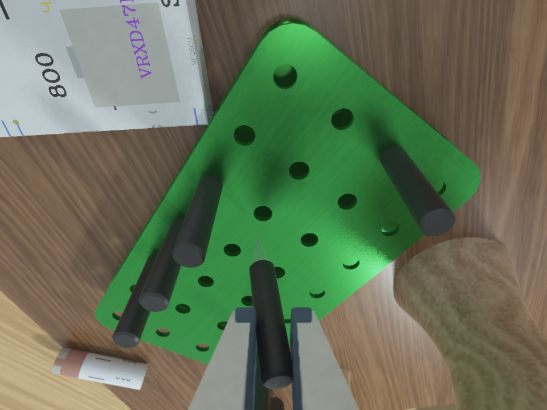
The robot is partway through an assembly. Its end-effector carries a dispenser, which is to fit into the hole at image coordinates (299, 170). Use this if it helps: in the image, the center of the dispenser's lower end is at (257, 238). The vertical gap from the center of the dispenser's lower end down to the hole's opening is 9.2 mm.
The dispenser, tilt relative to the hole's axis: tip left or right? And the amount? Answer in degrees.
8° left

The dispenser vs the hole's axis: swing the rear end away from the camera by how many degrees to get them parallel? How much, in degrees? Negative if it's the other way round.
-5

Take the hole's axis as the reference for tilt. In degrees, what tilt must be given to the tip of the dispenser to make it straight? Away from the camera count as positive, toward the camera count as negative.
+5°

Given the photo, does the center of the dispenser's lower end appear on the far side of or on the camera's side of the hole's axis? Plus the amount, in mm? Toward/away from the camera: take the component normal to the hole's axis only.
31 mm to the far side

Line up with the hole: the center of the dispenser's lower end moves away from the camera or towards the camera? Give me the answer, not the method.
Towards

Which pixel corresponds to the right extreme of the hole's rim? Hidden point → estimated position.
(309, 170)

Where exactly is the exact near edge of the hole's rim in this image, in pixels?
(299, 161)

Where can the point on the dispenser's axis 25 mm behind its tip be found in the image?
(263, 280)

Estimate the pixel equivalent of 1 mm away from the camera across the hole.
2.0

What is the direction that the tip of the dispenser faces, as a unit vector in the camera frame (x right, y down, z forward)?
[-0.14, -0.62, 0.77]

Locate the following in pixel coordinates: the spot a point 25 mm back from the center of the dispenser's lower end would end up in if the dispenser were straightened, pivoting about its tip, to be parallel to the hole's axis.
(254, 277)

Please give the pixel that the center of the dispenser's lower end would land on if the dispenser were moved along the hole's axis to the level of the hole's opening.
(258, 226)
